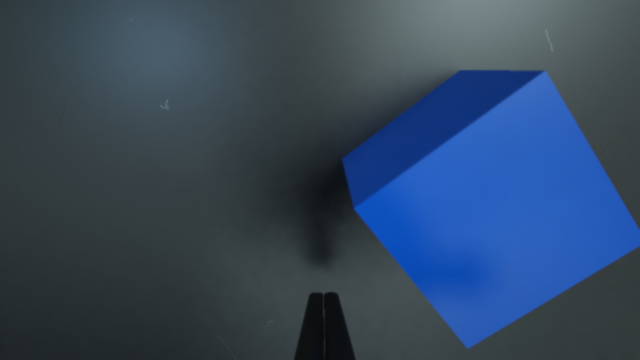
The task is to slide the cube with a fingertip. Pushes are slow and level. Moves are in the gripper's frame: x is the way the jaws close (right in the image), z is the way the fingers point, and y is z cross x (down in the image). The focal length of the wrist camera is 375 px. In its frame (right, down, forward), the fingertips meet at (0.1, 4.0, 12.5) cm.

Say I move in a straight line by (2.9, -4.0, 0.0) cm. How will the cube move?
It slides, and turns clockwise by about 10° (seen from above).
